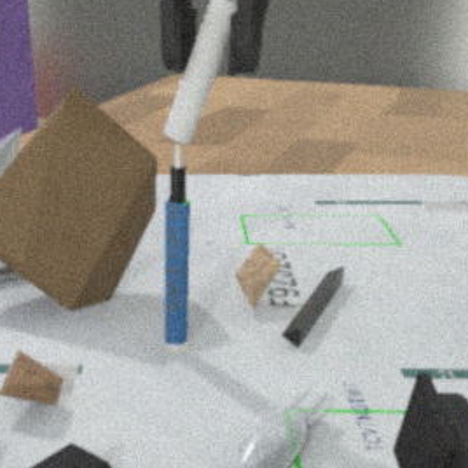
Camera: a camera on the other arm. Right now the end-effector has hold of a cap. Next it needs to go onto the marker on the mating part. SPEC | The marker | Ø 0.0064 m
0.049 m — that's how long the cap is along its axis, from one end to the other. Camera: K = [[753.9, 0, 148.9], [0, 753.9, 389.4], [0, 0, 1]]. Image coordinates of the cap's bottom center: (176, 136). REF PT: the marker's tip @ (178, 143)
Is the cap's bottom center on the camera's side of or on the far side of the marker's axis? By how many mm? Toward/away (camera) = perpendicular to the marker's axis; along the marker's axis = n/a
Hard to tell from this view: probably between 12.0 mm to the camera's side and 0.0 mm. A closer look or another angle would help.
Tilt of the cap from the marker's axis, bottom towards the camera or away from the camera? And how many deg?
Away, 6.7°
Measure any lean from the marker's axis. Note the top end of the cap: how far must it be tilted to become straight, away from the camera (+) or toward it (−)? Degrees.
6.7°
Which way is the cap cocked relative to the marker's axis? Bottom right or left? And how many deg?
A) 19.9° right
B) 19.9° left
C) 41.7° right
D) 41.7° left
B
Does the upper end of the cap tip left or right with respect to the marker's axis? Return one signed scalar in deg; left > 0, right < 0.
-19.9
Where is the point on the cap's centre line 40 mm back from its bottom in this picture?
(218, 26)
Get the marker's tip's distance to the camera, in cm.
29.7 cm
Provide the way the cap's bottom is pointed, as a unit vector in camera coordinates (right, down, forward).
[-0.33, 0.74, 0.58]
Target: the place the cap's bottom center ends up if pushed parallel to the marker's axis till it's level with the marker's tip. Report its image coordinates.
(176, 144)
